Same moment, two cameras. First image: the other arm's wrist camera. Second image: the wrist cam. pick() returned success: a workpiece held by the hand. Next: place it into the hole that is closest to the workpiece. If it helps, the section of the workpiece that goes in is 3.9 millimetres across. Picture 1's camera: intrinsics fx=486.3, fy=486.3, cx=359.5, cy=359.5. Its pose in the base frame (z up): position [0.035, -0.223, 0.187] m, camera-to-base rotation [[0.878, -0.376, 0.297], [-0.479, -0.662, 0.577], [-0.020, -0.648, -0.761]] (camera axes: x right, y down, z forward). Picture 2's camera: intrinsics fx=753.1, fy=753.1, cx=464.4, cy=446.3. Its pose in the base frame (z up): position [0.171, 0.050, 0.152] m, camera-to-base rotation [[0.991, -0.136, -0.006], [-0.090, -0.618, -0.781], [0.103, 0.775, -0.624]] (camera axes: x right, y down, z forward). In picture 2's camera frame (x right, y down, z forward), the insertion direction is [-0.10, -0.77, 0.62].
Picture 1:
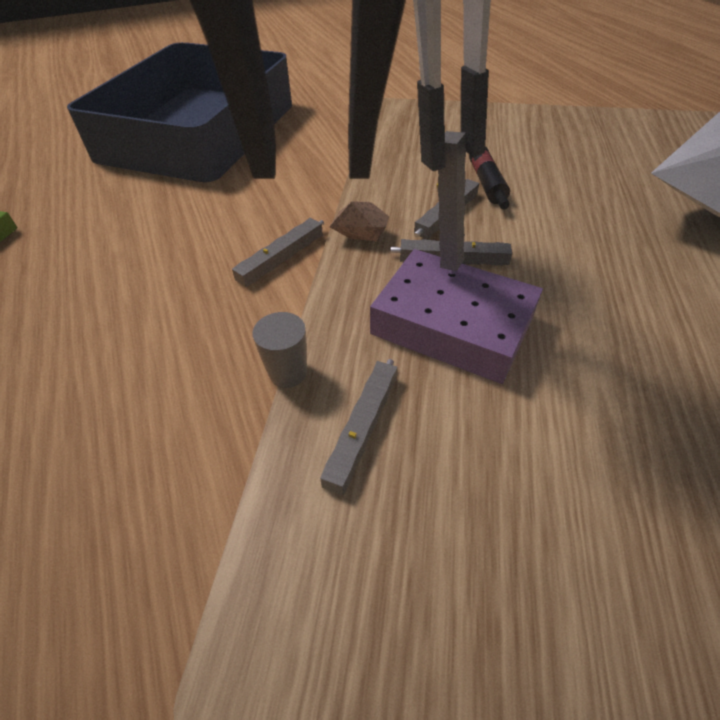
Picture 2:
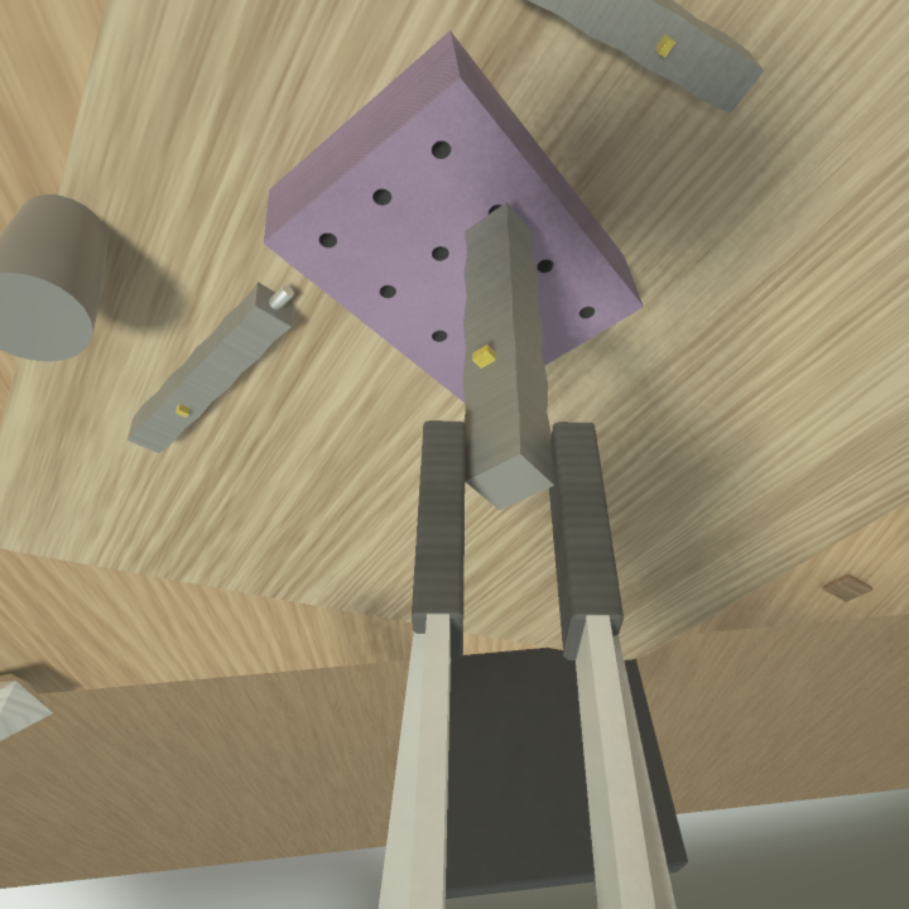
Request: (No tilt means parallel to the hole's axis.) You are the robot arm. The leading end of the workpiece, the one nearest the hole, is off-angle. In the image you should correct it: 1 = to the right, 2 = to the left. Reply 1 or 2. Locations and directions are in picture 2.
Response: 2

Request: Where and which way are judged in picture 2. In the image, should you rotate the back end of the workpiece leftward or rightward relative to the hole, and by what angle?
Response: Rightward, 5°

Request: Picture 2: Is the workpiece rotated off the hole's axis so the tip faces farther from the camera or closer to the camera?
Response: farther

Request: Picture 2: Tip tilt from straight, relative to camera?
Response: 5° away from the camera.
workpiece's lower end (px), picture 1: [452, 271]
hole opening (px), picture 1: [451, 274]
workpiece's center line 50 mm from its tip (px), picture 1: [451, 193]
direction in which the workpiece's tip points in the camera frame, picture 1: [0.15, 0.65, 0.75]
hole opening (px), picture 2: [497, 212]
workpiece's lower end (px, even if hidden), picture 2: [498, 218]
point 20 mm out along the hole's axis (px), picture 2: [509, 267]
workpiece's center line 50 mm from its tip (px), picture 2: [504, 363]
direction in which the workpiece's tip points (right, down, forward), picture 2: [0.01, -0.74, 0.67]
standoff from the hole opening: 2.1 mm
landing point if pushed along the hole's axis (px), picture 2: [497, 212]
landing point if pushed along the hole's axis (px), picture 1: [451, 274]
